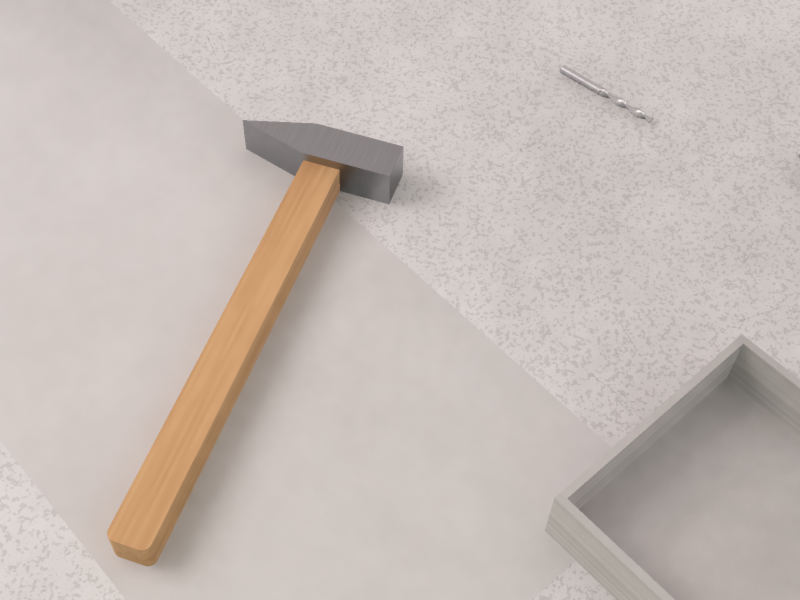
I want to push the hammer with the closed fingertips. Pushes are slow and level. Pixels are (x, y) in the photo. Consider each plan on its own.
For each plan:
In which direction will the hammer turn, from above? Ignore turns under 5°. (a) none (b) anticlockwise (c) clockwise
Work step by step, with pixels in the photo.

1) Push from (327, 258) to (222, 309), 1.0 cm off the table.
Center of mass: (321, 183)
Looking along the push, its line passes 4.7 cm left of the center of mass.
Pushing on the left turns it clockwise.
Answer: c

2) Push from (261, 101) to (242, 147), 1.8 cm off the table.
Center of mass: (321, 183)
Looking along the push, its line passes 4.9 cm right of the center of mass.
Pushing on the right turns it counterclockwise.
Answer: b
